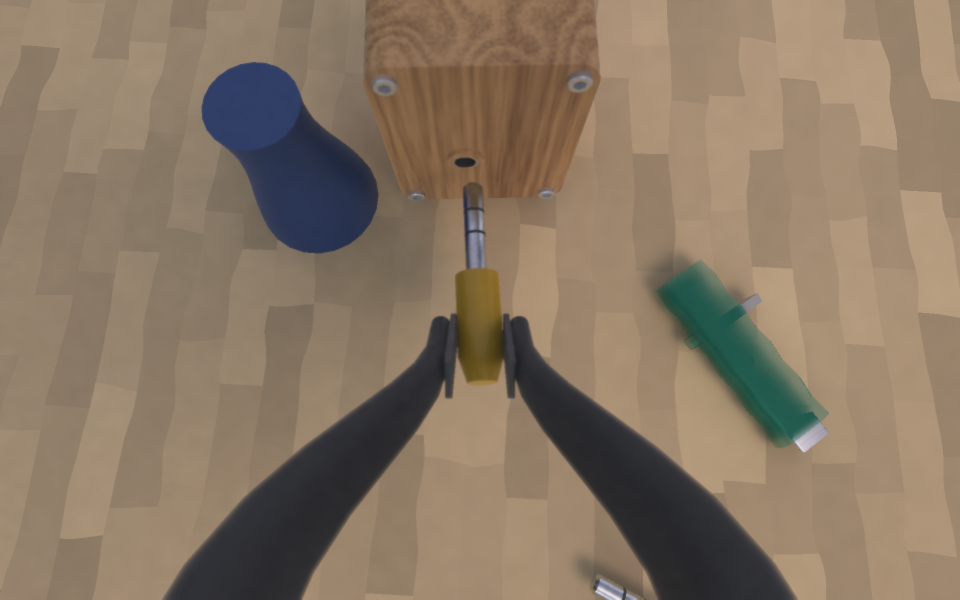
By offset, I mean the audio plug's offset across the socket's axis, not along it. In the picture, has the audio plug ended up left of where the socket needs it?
No
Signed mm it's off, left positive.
-2.2 mm
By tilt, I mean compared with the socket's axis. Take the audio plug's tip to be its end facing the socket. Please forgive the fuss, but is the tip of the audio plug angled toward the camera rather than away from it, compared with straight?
No
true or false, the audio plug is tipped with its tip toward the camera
false
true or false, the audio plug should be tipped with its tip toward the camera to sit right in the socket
true
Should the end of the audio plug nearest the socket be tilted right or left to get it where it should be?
right
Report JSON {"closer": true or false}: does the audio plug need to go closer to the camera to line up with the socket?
{"closer": false}
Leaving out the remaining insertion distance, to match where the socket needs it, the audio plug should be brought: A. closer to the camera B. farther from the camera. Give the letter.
B
